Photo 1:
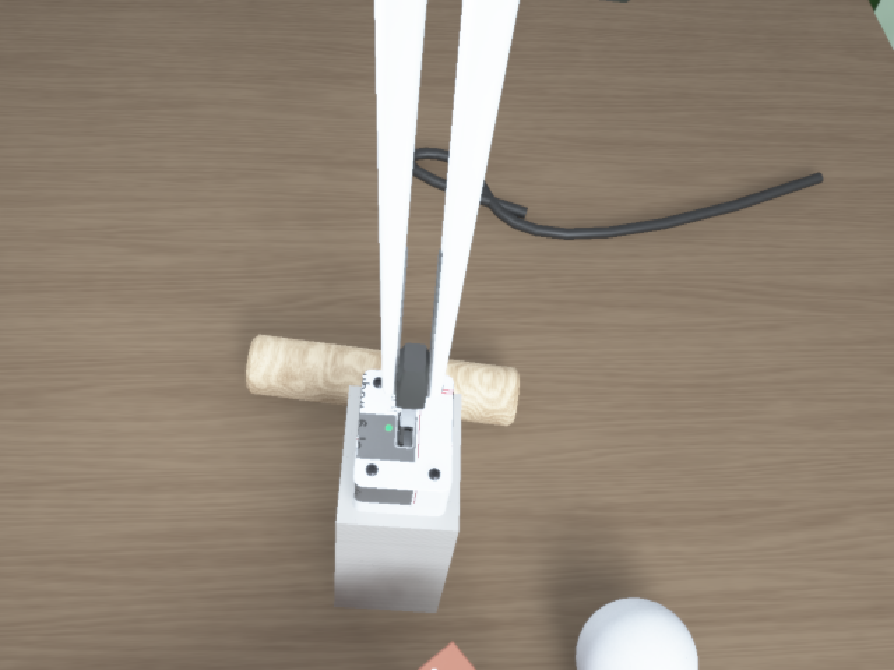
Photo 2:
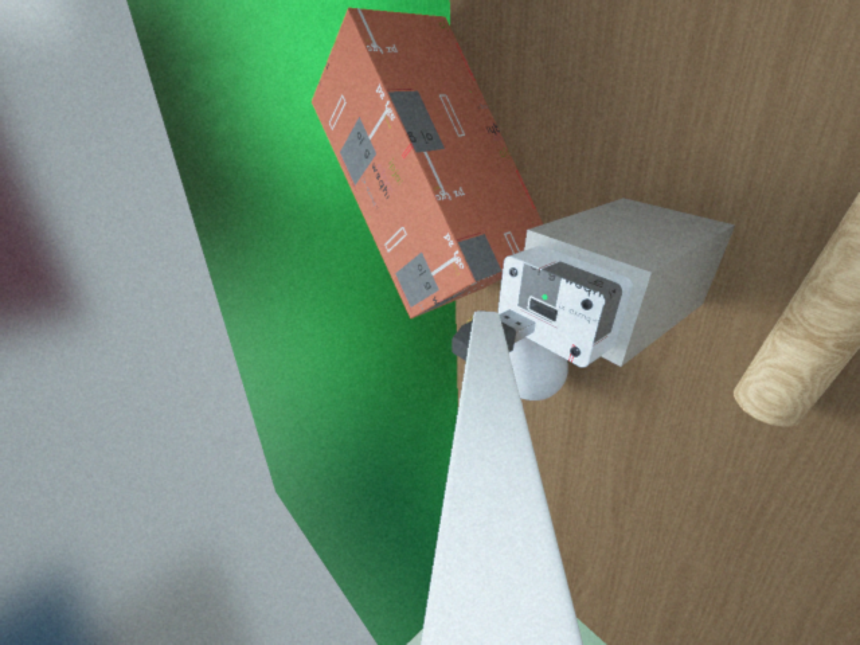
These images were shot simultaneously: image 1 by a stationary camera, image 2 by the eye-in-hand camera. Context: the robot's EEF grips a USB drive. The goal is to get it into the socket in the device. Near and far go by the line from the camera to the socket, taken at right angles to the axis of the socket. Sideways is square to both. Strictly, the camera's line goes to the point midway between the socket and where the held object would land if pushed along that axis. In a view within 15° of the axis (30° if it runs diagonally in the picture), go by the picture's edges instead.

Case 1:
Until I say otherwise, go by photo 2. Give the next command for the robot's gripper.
It's lined up and straight, so push it straight in.
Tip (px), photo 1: [408, 410]
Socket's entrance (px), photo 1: [405, 429]
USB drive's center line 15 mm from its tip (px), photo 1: [411, 384]
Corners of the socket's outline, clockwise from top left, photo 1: [398, 411], [414, 413], [412, 447], [396, 446]
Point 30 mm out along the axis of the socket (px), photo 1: [411, 379]
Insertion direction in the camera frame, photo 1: [-0.10, 0.57, 0.81]
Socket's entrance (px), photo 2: [542, 309]
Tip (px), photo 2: [522, 320]
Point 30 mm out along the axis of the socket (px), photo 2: [488, 337]
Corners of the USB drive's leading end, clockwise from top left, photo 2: [509, 308], [536, 321], [534, 332], [508, 318]
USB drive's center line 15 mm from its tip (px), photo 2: [493, 334]
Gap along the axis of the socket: 12.2 mm
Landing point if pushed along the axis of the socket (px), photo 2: [542, 309]
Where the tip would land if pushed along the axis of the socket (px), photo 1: [405, 429]
